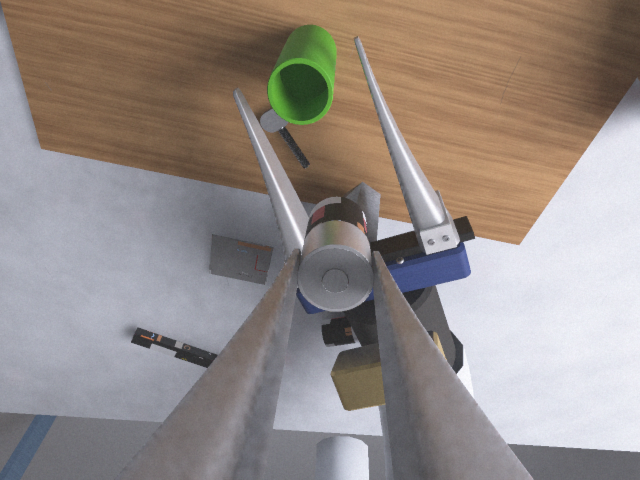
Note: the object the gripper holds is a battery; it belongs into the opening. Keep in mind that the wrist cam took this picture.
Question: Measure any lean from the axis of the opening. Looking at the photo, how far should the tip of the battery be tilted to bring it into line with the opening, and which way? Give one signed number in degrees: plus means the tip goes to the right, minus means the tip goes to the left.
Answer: -1.6°
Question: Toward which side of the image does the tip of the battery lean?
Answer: Right
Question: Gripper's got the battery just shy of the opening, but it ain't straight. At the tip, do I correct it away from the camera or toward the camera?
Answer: Toward
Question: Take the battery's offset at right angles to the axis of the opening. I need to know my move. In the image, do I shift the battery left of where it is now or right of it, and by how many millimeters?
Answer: Left of it, 24.2 mm
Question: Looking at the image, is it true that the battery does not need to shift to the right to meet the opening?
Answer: Yes
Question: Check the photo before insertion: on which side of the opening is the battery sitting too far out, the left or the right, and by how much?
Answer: The right, 24.2 mm
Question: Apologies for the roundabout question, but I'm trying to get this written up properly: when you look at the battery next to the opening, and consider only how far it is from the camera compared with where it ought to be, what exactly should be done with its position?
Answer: Move it closer to the camera
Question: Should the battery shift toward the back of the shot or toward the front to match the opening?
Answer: Toward the front
